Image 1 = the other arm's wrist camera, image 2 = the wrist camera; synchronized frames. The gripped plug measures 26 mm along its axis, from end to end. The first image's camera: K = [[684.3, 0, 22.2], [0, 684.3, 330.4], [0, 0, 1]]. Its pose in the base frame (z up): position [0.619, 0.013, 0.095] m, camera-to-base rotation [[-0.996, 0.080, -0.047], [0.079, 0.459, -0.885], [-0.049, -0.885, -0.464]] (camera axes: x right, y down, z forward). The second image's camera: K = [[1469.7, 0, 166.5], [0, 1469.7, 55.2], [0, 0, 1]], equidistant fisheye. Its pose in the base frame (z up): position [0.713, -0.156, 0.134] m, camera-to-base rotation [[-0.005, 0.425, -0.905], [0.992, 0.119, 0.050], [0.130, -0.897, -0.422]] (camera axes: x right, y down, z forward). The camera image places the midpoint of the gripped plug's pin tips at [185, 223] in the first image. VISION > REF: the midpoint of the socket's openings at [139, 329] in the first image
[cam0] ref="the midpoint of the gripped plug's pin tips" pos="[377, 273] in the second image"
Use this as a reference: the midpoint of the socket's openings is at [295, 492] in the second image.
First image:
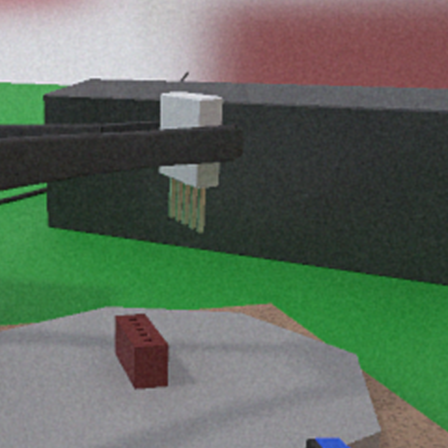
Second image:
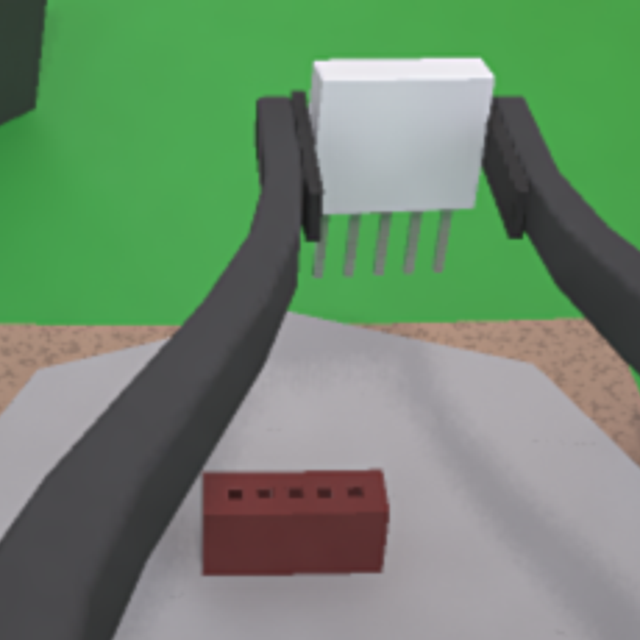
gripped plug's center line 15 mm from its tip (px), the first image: [188, 150]
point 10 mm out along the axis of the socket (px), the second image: [299, 427]
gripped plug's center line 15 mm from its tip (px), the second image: [393, 156]
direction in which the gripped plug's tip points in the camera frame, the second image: [-0.04, 0.90, 0.43]
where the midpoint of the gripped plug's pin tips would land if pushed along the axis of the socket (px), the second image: [361, 449]
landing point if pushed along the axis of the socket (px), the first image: [182, 339]
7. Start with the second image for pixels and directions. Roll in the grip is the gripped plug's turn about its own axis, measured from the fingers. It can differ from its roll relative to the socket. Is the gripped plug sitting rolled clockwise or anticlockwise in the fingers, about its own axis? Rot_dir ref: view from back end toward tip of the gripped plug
anticlockwise
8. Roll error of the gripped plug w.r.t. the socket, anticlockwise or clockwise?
anticlockwise
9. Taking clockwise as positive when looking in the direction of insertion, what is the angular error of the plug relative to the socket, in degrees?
-7.1°
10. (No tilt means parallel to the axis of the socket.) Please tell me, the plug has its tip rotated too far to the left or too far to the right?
Too far to the left.
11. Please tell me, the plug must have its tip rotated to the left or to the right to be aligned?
To the right.
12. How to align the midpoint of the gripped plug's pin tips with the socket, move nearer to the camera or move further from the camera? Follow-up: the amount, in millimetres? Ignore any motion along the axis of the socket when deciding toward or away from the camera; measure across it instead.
9 mm nearer
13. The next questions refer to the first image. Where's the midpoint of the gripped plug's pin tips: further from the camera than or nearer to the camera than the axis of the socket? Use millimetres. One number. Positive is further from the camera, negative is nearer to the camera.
-6
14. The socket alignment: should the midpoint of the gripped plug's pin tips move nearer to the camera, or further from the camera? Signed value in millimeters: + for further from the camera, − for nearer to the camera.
6
